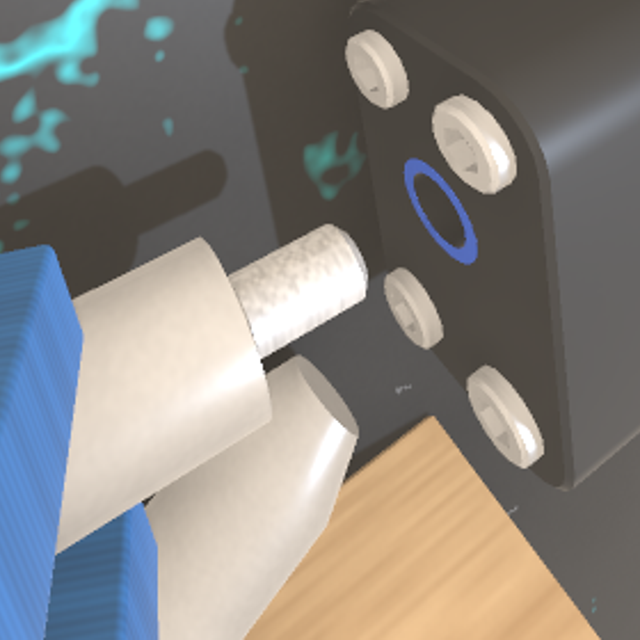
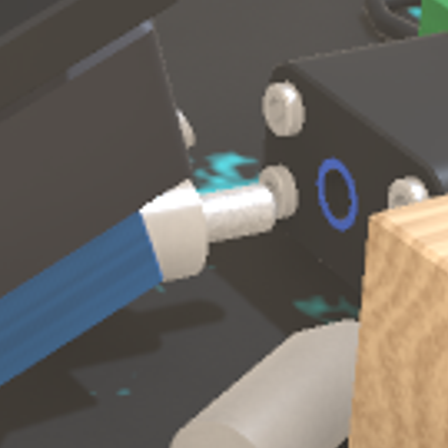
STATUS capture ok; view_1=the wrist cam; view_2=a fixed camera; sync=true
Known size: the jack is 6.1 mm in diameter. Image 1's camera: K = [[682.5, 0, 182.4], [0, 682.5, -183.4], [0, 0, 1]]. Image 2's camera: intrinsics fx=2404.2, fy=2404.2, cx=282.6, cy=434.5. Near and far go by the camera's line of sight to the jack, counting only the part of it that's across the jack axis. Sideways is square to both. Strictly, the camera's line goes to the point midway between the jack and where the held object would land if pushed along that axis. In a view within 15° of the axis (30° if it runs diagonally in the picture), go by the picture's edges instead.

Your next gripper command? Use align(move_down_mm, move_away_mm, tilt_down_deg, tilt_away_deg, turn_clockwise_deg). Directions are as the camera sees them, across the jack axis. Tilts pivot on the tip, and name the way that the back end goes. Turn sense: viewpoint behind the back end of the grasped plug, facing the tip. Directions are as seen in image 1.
align(0.3, 0.5, 1, 2, 0)
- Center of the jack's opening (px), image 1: (438, 209)
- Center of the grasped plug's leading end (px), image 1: (352, 256)
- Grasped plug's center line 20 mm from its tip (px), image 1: (116, 387)
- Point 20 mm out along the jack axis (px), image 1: (230, 334)
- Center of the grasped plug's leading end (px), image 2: (269, 206)
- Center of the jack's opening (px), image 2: (337, 194)
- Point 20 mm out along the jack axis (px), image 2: (186, 227)
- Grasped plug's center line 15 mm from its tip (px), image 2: (151, 229)
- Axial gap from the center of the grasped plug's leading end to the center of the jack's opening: 0.88 cm
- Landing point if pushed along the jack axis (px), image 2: (334, 191)
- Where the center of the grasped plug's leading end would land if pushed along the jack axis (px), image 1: (438, 204)
